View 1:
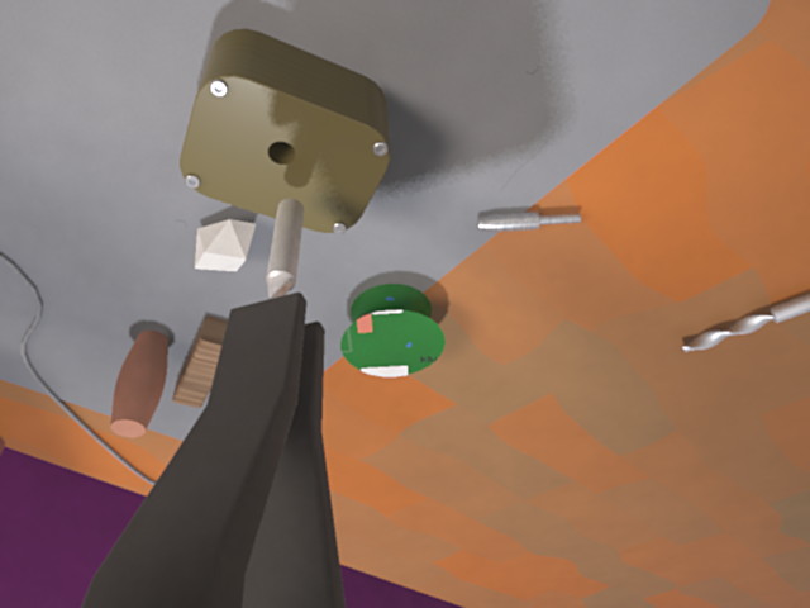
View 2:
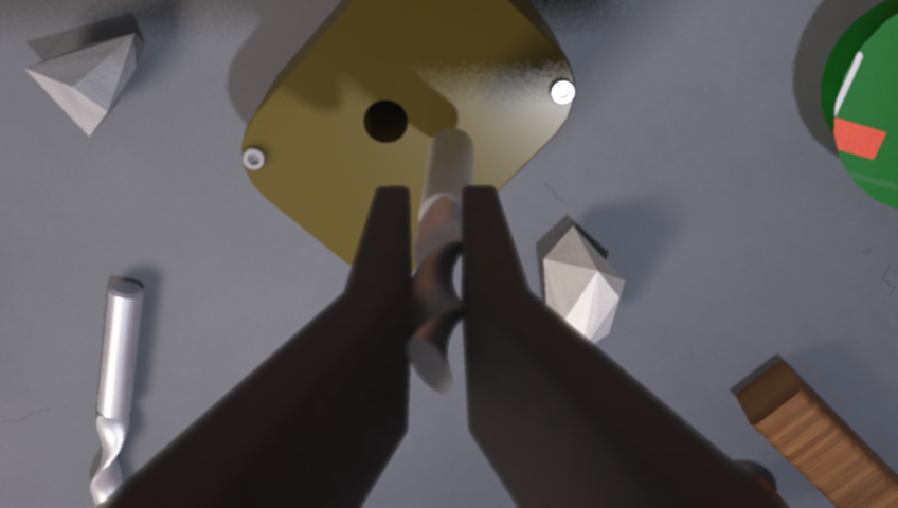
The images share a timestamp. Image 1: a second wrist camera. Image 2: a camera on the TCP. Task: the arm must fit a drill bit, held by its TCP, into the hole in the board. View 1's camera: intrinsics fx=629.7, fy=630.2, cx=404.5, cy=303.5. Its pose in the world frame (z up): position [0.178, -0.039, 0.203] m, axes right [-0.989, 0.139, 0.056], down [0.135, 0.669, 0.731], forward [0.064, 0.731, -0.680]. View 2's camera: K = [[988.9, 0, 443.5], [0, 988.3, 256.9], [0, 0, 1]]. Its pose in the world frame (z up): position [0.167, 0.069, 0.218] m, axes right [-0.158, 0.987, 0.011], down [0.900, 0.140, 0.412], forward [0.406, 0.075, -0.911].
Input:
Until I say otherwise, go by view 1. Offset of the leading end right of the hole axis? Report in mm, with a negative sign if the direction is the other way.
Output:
5.0
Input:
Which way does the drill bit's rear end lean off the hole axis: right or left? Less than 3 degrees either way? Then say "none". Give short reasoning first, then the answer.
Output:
Leading end at (291, 207)
30 mm back along its center line: (282, 269)
If it were straight, that would be at (284, 273)
The difference has a component of 2.3 px left
At about 3.58 px/mm, that's 2.3 / 3.58 = 0.6 mm
Its rear end leans asin(0.6 / 30) = 1° that way, so its leading end points right
=> none
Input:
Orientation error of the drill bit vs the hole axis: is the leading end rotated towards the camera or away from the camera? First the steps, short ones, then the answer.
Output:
If it were straight, the drill bit would be seen about 39° from end-on
It's seen about 36° from end-on
Its rear end leans 39 - 36 = 3° towards the camera, so its leading end points away from the camera
=> Away
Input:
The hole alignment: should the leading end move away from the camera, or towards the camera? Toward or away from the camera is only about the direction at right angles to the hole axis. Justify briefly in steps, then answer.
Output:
View 1: leading end at (291, 207), hole at (281, 153)
View 2: leading end at (452, 147), hole at (385, 121)
Let g be the gap along the axis, d the offset away from view 1's camera, and s the offset to the right in view 1
s ≈ 5.0 mm
In view 1 it looks 16.1 mm out along the axis: 0.56 g + 0.83 d - 0.02 s = 16.1
In view 2 it looks 12.9 mm across the axis (right is positive): 0.93 d + 0.36 s = 12.9
Solving: g = 11.2 mm, d = 11.9 mm
=> Towards
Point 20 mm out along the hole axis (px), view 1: (276, 191)
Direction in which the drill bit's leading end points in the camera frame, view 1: [-0.04, -0.70, 0.71]
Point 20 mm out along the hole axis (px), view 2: (380, 154)
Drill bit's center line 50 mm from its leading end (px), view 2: (441, 257)
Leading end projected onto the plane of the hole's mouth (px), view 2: (451, 129)
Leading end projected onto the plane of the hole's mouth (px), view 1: (293, 185)
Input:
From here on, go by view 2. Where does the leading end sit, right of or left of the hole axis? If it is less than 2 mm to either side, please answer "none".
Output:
Right
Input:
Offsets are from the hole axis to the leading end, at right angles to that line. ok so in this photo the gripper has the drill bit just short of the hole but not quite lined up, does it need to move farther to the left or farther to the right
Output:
farther to the left
